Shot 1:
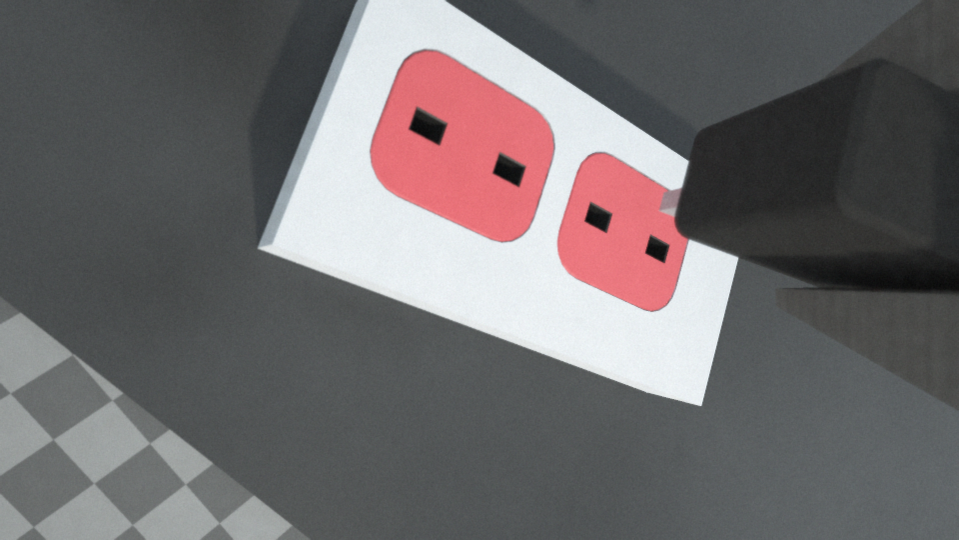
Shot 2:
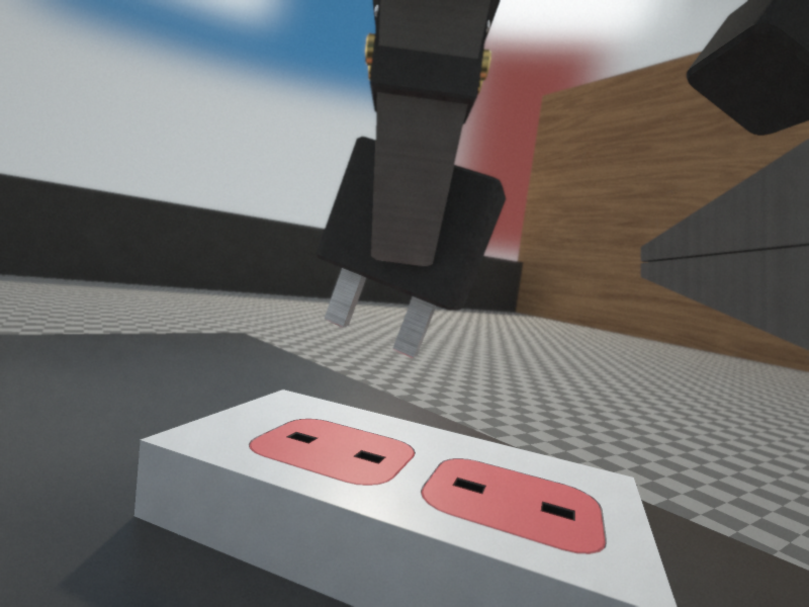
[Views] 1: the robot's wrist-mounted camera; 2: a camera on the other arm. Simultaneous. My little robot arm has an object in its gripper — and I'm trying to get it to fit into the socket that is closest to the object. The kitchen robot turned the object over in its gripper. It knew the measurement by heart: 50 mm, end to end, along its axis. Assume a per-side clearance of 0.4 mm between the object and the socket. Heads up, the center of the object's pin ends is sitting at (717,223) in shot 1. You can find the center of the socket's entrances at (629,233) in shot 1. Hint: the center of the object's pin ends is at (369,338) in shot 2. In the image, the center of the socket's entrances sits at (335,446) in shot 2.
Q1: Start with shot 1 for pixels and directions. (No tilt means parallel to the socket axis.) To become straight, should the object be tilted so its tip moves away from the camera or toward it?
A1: It should be tilted so its tip moves toward the camera.

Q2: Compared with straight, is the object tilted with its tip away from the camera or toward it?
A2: It's tilted with its tip away from the camera.

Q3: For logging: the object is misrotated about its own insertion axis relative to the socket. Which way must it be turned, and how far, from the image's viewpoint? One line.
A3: clockwise 3 degrees

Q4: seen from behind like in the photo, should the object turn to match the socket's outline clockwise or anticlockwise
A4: clockwise

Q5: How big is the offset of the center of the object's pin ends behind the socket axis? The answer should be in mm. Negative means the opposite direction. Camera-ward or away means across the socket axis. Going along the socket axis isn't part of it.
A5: -5.9

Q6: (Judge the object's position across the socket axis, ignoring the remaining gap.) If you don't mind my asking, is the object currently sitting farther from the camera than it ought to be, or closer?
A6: closer

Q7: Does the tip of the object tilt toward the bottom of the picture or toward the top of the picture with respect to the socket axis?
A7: Down

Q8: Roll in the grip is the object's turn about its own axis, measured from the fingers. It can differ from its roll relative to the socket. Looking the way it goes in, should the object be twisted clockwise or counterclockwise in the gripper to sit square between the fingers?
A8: It should be twisted counterclockwise in the gripper.

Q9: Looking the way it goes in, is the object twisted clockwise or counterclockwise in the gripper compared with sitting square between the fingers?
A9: It's twisted clockwise in the gripper.

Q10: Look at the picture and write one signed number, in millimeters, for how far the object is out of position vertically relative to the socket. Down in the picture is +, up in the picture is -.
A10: -0.6 mm

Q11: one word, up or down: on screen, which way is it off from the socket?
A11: up
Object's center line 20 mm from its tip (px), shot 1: (791,212)
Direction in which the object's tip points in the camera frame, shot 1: [-0.26, 0.02, 0.97]
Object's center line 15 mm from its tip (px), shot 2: (388,288)
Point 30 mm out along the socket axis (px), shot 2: (347,344)
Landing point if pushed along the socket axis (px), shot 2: (355,449)
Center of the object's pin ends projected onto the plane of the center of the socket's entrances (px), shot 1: (611,232)

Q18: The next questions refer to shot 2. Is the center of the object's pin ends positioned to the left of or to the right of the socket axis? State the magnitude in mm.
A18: Right, 5.9 mm

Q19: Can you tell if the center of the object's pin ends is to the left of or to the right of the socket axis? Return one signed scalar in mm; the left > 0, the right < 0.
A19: -5.9
